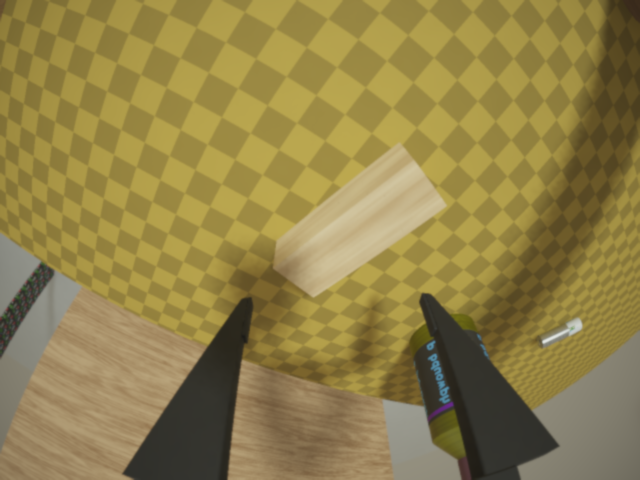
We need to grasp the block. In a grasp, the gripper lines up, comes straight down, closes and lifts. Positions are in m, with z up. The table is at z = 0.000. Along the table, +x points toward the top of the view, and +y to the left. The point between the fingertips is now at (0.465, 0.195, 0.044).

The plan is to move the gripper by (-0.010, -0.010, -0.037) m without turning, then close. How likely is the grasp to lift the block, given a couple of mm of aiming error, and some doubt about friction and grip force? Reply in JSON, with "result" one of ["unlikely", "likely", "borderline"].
{"result": "unlikely"}

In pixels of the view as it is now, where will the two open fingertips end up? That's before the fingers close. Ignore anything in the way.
(284, 259) and (415, 257)

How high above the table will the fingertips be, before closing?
0.007 m
